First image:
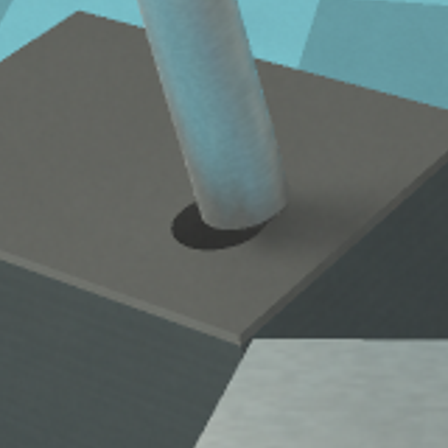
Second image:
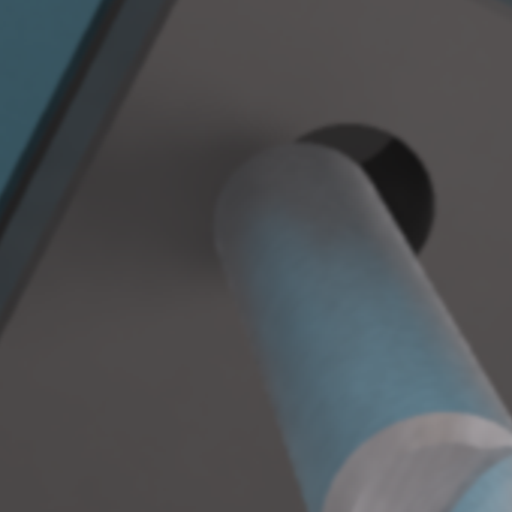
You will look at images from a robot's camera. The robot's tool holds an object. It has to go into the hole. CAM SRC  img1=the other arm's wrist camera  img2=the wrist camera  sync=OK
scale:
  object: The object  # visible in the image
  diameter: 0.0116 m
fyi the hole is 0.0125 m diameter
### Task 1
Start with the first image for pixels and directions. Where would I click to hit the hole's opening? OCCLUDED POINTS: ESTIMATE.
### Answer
[220, 221]

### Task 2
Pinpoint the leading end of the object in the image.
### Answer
[247, 209]

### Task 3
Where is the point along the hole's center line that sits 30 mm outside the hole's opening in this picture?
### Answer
[186, 14]

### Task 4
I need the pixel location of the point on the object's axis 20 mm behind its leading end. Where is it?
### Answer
[209, 75]

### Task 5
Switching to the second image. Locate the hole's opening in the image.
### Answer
[347, 207]

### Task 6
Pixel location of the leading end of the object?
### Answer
[294, 217]

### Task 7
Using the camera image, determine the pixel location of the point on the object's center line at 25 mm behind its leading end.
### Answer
[349, 334]

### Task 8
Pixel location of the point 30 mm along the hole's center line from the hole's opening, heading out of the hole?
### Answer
[371, 358]

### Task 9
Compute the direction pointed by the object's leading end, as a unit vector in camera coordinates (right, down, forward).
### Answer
[-0.30, -0.25, 0.92]

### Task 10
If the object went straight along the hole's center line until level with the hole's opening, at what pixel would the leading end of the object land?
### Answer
[294, 211]

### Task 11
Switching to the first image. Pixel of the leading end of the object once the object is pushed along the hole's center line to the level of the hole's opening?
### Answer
[249, 219]

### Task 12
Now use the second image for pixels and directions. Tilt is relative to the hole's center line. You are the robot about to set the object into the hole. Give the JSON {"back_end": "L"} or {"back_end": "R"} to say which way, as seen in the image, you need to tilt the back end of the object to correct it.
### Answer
{"back_end": "L"}

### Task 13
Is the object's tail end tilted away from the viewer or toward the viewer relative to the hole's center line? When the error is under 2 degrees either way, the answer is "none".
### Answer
none

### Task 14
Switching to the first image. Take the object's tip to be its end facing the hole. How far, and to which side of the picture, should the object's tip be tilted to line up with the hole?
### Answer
6° to the left

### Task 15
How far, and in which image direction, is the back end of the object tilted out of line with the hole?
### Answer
6° to the left
